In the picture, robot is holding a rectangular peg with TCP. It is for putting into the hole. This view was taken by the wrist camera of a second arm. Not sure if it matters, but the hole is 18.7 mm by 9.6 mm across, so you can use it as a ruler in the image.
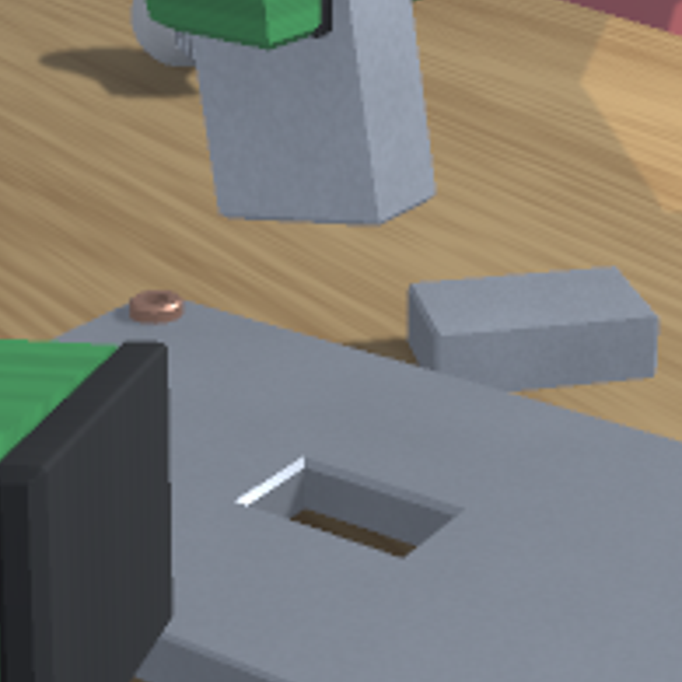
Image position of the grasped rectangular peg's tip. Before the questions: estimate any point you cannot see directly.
(327, 210)

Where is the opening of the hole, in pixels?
(350, 505)

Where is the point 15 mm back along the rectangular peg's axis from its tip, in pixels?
(305, 48)

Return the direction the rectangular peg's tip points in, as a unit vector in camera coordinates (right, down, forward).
[0.11, 0.97, 0.20]

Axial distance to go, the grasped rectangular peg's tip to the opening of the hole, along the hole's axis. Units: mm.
33.7 mm

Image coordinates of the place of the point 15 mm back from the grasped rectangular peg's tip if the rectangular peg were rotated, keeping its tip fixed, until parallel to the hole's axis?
(327, 50)

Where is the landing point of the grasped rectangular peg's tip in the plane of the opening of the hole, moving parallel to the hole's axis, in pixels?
(328, 540)

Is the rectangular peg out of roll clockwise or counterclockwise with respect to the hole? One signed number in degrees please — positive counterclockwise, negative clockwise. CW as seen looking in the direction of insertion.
0

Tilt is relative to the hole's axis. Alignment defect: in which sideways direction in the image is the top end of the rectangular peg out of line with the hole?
Left

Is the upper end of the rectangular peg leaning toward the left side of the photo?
Yes

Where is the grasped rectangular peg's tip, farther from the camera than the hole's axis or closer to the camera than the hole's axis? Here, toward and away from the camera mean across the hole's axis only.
Closer

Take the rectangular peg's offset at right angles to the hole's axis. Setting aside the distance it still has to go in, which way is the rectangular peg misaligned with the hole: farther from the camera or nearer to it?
Nearer

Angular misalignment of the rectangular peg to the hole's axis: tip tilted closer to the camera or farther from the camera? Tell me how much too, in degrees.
Closer, 6°

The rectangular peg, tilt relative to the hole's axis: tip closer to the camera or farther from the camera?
Closer
